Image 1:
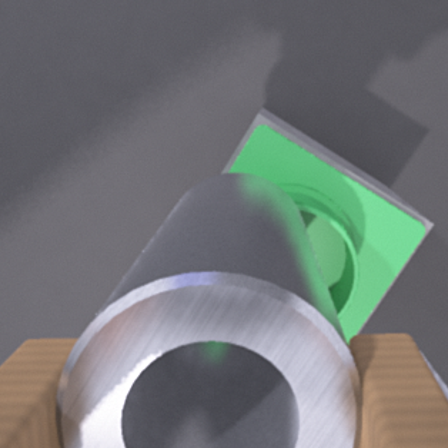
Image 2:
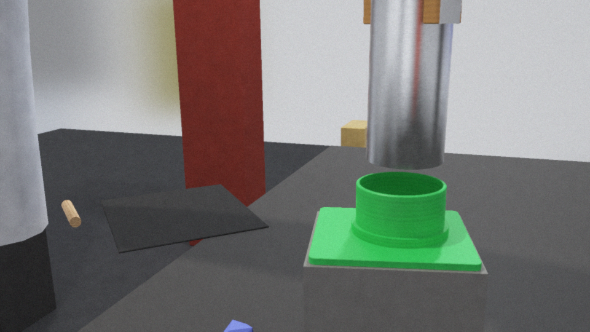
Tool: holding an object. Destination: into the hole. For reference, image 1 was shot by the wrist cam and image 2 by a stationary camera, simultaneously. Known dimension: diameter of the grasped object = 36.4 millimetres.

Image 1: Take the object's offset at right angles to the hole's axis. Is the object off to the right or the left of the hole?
It's off to the left.
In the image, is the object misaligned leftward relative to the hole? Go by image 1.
Yes
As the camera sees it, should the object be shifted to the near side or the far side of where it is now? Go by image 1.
the far side
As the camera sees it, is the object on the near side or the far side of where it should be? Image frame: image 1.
the near side
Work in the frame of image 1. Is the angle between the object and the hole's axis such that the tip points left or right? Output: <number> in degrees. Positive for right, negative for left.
-1
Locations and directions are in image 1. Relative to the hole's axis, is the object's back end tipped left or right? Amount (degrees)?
1 degree right
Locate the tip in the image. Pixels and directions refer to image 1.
(236, 241)
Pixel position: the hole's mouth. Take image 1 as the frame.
(288, 274)
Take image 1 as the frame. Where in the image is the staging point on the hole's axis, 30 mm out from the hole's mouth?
(292, 321)
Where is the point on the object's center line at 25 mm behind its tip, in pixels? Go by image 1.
(232, 274)
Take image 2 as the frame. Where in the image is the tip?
(404, 158)
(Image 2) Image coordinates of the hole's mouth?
(400, 182)
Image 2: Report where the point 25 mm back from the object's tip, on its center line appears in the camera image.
(407, 106)
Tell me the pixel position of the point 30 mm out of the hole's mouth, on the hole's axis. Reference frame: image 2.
(403, 116)
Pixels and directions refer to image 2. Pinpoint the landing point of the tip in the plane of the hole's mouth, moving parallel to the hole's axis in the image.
(403, 172)
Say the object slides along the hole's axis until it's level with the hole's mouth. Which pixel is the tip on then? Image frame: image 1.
(238, 234)
